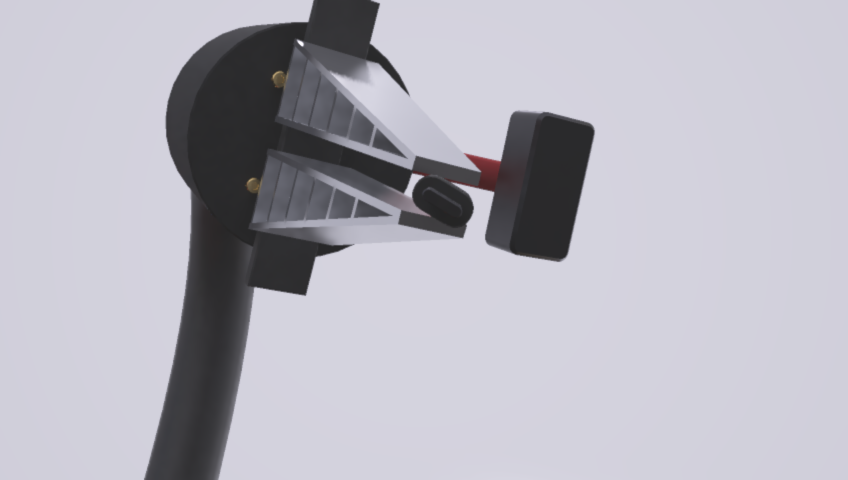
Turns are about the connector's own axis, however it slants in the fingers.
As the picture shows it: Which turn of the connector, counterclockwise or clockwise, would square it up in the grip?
Counterclockwise
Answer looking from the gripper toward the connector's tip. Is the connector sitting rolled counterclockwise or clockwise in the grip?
Counterclockwise
